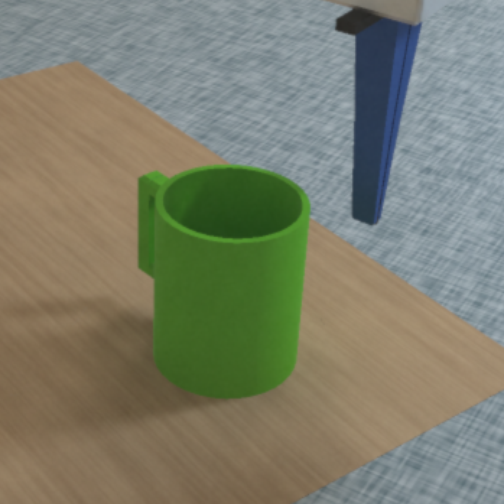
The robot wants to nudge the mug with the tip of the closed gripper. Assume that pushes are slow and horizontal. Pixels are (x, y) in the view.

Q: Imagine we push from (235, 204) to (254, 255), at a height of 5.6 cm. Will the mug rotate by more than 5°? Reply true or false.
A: true
